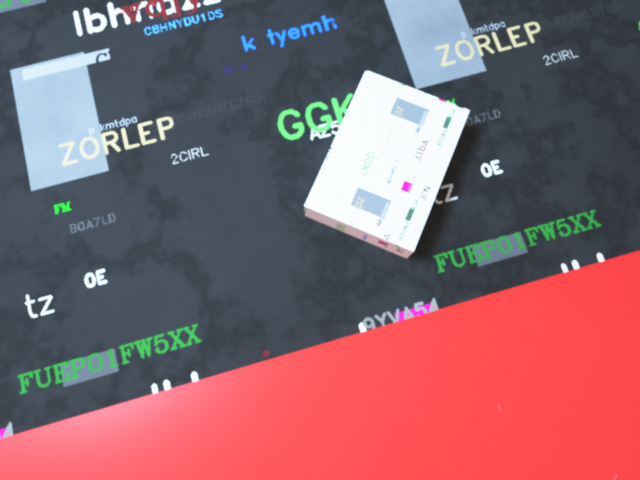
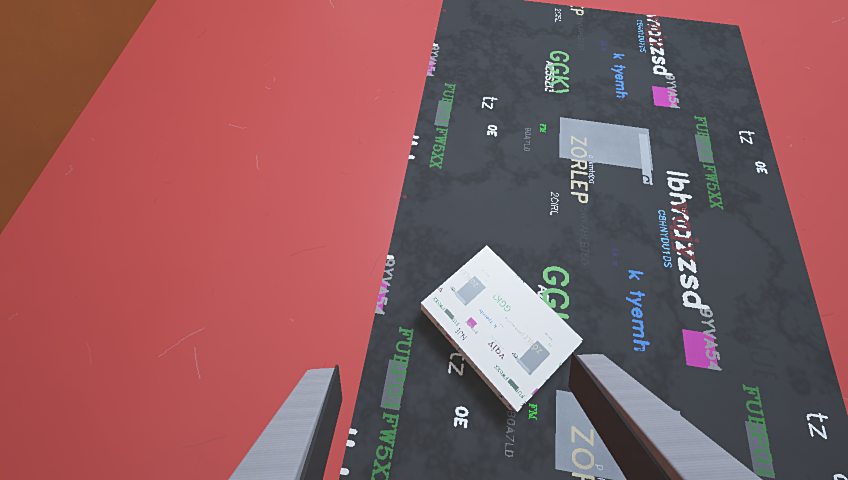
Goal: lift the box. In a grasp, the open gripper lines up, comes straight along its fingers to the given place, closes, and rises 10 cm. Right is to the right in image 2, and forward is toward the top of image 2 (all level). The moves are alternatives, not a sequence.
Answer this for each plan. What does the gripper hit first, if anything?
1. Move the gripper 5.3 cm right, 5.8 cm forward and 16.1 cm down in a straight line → The box
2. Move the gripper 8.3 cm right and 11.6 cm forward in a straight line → Nothing
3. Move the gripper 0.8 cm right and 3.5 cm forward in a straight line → Nothing
